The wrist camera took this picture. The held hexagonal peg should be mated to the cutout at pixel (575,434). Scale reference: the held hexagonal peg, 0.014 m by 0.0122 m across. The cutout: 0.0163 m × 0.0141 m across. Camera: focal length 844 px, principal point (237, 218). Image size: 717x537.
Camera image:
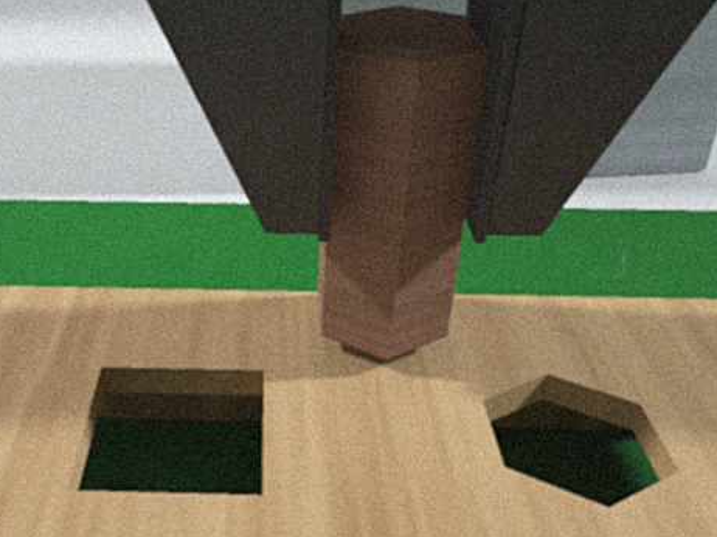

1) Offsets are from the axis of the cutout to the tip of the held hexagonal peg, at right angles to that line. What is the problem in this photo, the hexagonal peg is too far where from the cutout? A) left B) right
A
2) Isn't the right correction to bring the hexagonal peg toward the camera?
Yes
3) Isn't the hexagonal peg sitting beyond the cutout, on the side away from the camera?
Yes
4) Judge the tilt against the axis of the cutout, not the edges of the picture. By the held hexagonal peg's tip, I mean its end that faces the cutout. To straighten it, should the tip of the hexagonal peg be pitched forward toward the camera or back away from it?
The tip should be pitched forward toward the camera.
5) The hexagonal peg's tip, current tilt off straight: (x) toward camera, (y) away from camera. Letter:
y
